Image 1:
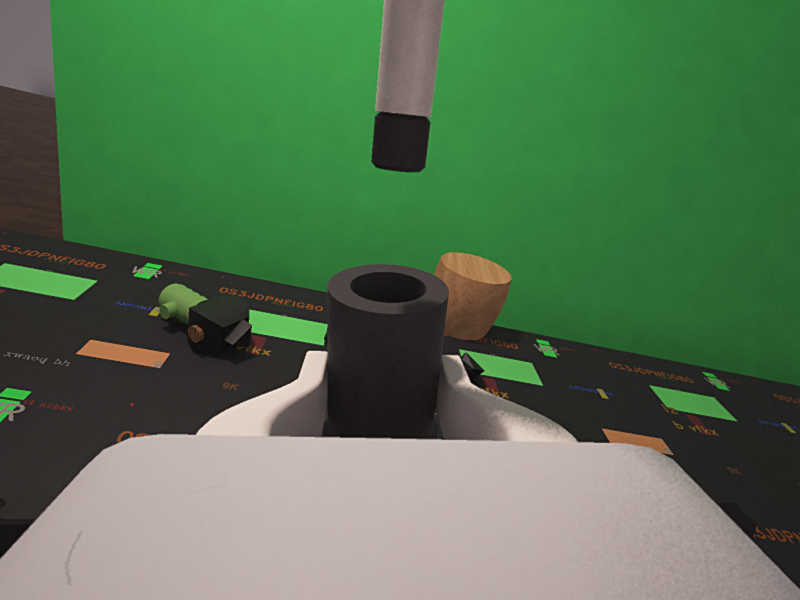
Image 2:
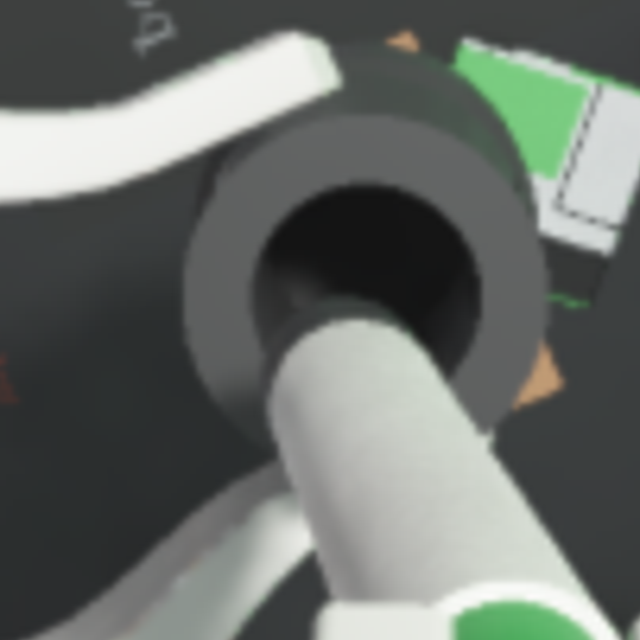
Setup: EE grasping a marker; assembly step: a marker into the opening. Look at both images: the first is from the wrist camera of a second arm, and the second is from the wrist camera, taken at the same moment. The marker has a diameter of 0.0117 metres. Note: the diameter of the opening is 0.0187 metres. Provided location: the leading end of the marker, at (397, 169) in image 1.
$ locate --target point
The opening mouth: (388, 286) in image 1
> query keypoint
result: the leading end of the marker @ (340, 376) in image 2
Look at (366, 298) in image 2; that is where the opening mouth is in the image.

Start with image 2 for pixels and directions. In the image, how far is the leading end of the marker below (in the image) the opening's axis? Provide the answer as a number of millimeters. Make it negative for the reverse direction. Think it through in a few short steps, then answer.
Leading end at (340, 376), opening at (366, 298)
Gap along the axis ≈ 28.5 mm
Pushed straight in, it lands at (344, 315)
Its miss has a component of 16.0 px down in the image
Scale that way ≈ 12.4 px/mm
Offset = 16.0 / 12.4 = 1.3 mm
Answer: 1.3
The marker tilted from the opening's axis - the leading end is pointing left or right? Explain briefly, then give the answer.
Leading end at (340, 376)
50 mm back along its center line: (421, 536)
If it were straight, that would be at (332, 532)
The difference has a component of 88.7 px right
At about 17.94 px/mm, that's 88.7 / 17.94 = 4.9 mm
Its back end leans asin(4.9 / 50) = 6° that way, so its leading end points left
Answer: left
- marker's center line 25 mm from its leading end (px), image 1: (410, 39)
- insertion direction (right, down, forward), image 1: [-0.06, 0.90, 0.43]
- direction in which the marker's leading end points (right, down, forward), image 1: [-0.10, 0.93, 0.34]
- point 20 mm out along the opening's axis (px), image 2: (366, 339)
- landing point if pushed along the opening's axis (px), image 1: (390, 290)
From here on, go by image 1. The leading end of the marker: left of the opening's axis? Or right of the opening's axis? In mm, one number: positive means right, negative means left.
0.6
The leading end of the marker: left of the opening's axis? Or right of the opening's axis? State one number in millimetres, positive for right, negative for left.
0.6
